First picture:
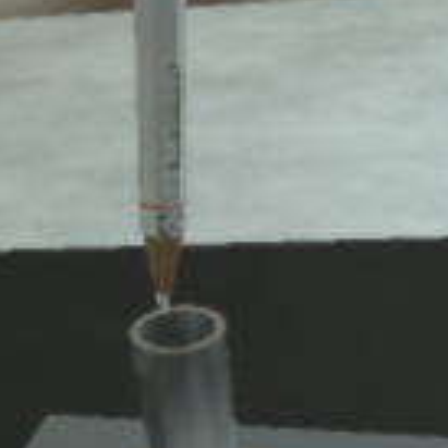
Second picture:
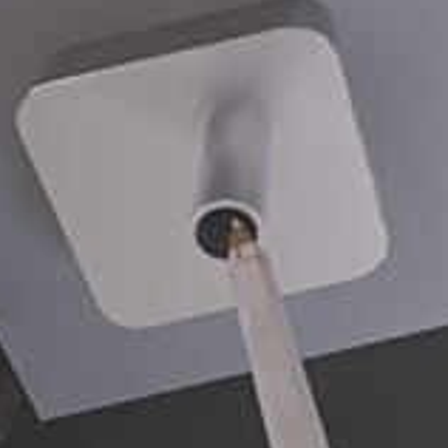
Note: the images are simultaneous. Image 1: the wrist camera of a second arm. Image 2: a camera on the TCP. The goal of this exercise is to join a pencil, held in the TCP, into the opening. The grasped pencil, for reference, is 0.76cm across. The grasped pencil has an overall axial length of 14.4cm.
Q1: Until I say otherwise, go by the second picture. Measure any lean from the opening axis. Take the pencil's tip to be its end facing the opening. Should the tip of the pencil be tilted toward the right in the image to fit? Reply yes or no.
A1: yes

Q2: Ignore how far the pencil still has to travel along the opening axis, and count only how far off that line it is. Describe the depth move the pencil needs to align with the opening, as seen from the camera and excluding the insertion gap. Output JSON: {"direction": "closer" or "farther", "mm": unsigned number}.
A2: {"direction": "farther", "mm": 3.8}

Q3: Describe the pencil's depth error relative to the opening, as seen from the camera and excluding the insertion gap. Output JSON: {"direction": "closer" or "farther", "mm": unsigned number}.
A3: {"direction": "closer", "mm": 3.8}

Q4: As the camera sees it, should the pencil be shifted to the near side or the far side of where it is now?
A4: the far side

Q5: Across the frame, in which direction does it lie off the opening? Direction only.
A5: right

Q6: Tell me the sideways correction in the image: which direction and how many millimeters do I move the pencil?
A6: Left, 1.4 mm
